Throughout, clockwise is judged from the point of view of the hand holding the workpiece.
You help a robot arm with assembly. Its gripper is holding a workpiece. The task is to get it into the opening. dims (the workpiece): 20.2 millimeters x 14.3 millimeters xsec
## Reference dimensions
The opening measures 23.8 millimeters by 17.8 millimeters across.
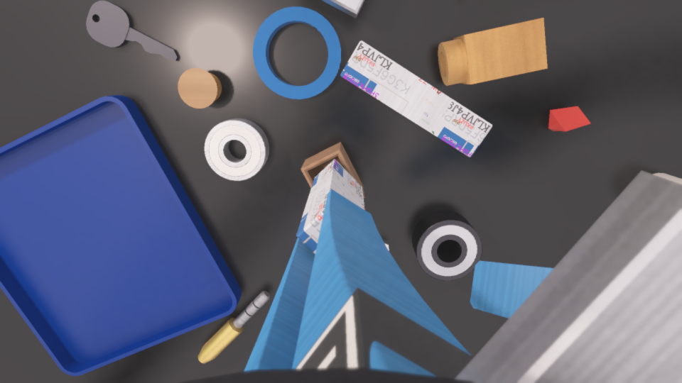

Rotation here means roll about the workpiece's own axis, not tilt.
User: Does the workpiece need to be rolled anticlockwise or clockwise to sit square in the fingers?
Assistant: Anticlockwise
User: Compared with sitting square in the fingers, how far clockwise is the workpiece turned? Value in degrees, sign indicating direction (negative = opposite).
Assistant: 12
